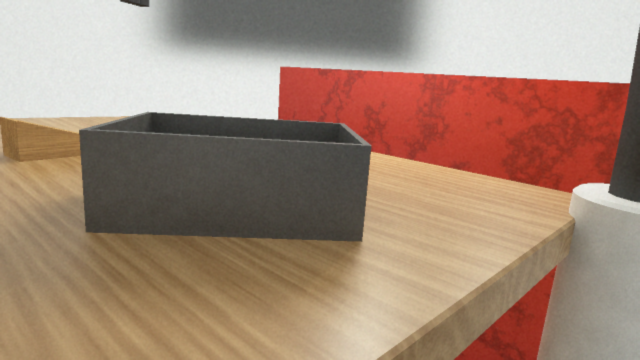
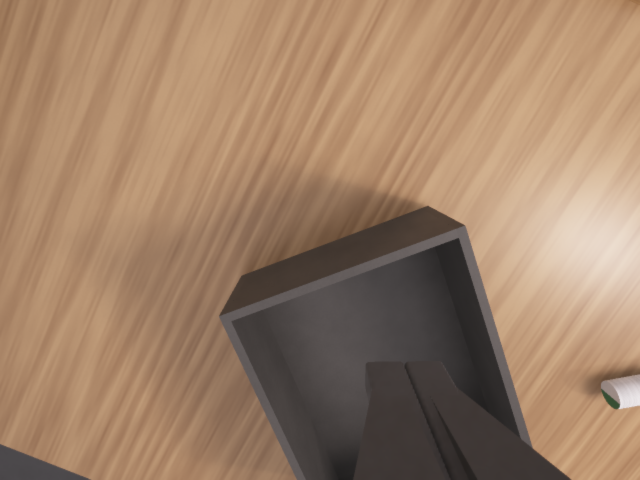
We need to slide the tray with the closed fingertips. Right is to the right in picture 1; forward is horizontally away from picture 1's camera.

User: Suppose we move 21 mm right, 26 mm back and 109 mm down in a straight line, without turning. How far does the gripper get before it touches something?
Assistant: All the way
